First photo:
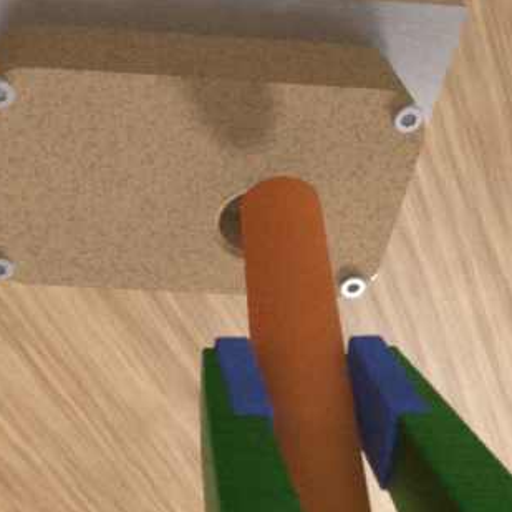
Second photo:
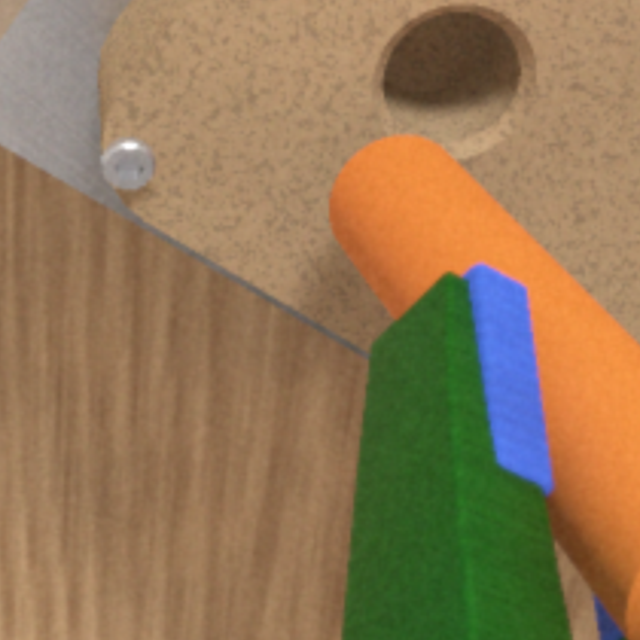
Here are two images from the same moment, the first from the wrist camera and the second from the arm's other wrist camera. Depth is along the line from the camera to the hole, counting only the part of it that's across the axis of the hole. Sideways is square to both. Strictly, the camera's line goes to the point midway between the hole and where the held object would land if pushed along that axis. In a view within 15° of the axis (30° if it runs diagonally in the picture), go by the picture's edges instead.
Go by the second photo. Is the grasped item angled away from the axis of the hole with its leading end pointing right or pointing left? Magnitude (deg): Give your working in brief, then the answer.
Leading end at x=390, y=195
50 mm back along its center line: x=575, y=411
If it were straight, that would be at x=492, y=462
The difference has a component of 96.6 px right
At about 11.43 px/mm, that's 96.6 / 11.43 = 8.5 mm
Its back end leans asin(8.5 / 50) = 10° that way, so its leading end points left
=> 10 deg left
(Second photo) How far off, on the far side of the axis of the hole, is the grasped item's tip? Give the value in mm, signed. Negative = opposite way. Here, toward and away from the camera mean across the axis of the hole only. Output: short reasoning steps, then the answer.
The second photo: leading end at x=390, y=195, hole at x=454, y=84
The first photo: leading end at x=279, y=198, hole at x=256, y=225
Let g be the gap along the axis, d the offset away from the second photo's camera, and s the offset to the right in the second photo
s ≈ -12.0 mm
In the second photo it looks 7.7 mm out along the axis: 0.46 g + 0.89 d + 0.06 s = 7.7
In the first photo it looks -4.1 mm out along the axis: 0.61 g - 0.61 d + 0.51 s = -4.1
Solving: g = 8.4 mm, d = 5.1 mm
=> 5.1
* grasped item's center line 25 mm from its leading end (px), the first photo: x=290, y=291
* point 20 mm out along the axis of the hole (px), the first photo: x=271, y=282
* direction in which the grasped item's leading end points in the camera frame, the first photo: [0.07, -0.71, 0.70]
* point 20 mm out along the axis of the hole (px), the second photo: x=495, y=161
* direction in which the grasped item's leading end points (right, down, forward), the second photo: [-0.30, -0.46, 0.84]
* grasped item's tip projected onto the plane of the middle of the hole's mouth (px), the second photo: x=378, y=162
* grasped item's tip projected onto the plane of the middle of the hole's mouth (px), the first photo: x=272, y=176
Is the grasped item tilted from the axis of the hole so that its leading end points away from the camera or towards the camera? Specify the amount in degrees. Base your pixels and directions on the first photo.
7 deg towards
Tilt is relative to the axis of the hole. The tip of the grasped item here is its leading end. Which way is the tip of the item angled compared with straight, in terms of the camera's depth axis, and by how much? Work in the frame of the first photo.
Toward the camera, 7°
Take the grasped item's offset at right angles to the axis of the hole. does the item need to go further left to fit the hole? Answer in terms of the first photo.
yes
